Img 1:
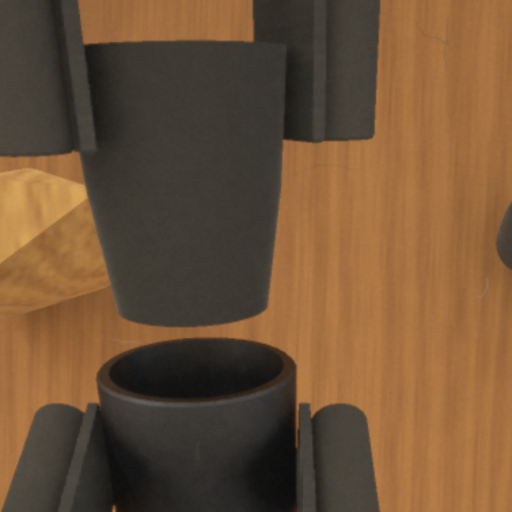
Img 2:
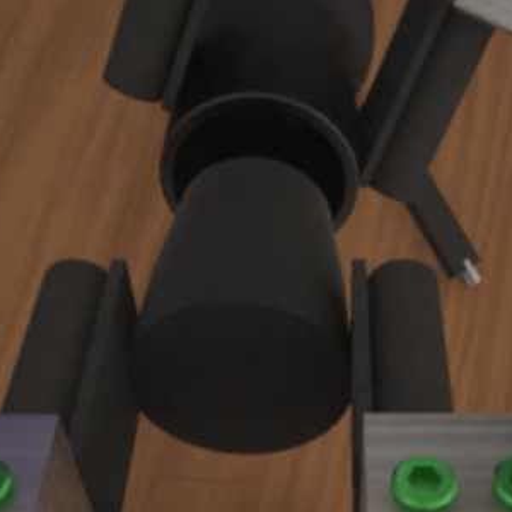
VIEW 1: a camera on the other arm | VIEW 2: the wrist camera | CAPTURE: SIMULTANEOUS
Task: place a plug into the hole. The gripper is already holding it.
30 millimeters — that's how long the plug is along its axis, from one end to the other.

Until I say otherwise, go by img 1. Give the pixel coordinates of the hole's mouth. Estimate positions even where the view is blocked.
(197, 366)
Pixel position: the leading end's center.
(193, 306)
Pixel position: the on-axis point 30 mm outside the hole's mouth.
(179, 127)
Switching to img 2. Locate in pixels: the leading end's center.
(255, 221)
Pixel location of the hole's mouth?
(259, 184)
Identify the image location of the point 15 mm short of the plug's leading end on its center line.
(248, 297)
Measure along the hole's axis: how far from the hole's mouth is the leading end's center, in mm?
8.5 mm
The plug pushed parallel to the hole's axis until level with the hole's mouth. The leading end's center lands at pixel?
(259, 183)
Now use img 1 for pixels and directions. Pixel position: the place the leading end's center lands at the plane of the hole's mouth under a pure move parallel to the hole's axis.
(197, 366)
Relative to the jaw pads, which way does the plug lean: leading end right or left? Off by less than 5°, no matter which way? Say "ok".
ok
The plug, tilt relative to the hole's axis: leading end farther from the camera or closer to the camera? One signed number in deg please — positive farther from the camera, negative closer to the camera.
0
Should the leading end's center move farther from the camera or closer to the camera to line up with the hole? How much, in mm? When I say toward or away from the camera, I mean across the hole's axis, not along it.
0.1 mm farther
